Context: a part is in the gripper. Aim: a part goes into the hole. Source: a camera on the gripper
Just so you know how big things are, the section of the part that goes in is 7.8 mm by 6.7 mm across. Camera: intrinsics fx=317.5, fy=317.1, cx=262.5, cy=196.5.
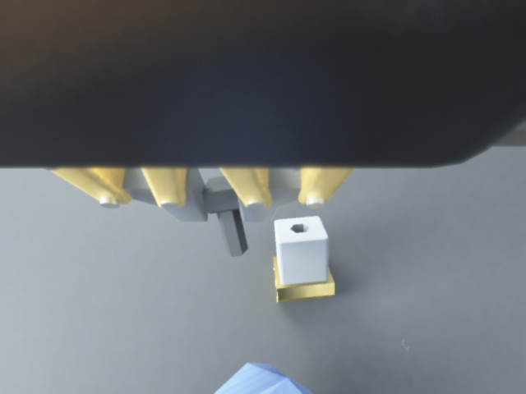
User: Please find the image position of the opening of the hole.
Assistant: (299, 228)

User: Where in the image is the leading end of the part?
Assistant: (237, 250)

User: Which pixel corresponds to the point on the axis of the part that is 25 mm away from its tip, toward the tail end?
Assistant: (221, 185)

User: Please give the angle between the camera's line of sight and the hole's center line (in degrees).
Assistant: 60 degrees

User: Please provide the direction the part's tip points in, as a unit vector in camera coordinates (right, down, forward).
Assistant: [0.17, 0.90, 0.41]

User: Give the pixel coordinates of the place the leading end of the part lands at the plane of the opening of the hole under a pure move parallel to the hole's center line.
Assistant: (239, 262)

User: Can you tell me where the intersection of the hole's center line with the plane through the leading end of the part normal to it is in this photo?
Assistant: (299, 218)

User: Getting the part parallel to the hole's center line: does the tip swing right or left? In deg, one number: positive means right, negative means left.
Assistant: -5

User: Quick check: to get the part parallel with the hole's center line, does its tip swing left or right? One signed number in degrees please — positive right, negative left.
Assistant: -5

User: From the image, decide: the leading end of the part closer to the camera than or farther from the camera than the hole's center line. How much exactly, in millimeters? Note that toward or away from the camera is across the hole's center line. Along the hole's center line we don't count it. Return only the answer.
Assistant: closer, 20.1 mm

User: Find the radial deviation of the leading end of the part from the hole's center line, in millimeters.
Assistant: 31.4 mm

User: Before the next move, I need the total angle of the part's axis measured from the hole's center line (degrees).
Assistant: 5 degrees
